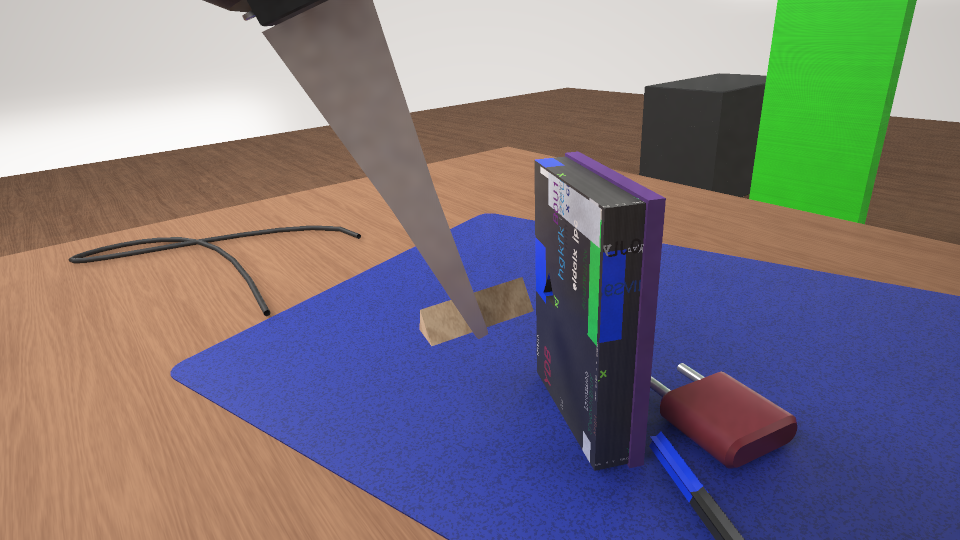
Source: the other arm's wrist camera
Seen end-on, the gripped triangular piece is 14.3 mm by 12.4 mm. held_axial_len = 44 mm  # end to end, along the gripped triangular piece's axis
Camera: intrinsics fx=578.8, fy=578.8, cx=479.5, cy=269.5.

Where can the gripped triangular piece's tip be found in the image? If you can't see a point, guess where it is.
[524, 295]
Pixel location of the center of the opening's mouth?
[549, 291]
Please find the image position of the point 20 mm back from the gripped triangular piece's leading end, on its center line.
[479, 309]
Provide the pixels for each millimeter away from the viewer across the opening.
0.7
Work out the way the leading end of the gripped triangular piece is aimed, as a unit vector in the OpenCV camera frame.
[0.91, -0.28, 0.32]
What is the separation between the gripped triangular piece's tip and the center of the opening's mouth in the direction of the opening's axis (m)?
0.0106
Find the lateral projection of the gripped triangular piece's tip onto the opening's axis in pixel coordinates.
[524, 294]
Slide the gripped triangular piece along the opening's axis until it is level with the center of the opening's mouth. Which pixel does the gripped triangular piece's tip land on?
[549, 291]
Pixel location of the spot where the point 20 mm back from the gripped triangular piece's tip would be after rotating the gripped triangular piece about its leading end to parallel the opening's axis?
[476, 302]
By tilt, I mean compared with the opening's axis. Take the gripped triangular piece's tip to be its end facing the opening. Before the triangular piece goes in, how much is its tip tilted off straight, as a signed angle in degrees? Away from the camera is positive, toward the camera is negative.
+7.3°
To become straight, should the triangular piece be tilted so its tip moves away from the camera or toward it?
It should be tilted so its tip moves toward the camera.
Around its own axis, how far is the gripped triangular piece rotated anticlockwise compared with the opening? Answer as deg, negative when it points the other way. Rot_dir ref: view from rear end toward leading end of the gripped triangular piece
0.0
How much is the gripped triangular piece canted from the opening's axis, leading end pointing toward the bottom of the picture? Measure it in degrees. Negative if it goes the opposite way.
-9.1
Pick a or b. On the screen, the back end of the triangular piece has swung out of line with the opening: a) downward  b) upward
a
